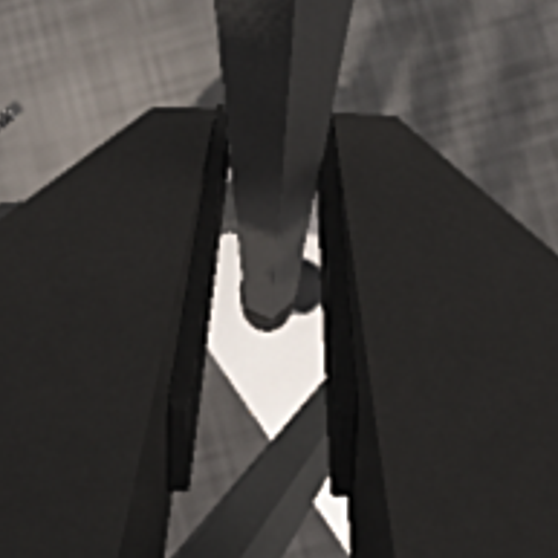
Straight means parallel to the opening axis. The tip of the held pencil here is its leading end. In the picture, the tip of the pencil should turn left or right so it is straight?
right
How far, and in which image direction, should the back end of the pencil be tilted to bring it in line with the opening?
13° to the left
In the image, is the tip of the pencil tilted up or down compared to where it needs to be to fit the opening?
down
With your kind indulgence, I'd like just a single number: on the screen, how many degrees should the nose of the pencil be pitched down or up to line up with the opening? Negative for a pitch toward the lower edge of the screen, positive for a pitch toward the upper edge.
+15°
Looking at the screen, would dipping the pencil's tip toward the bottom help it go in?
No
